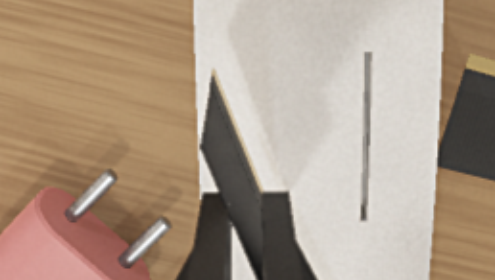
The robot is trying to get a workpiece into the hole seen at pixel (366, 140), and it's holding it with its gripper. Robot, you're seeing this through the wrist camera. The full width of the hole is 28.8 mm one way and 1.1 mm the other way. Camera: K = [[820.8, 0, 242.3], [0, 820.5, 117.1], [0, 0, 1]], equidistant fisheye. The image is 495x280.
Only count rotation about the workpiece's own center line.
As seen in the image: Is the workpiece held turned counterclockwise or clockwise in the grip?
Counterclockwise
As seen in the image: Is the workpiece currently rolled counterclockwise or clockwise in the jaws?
Counterclockwise
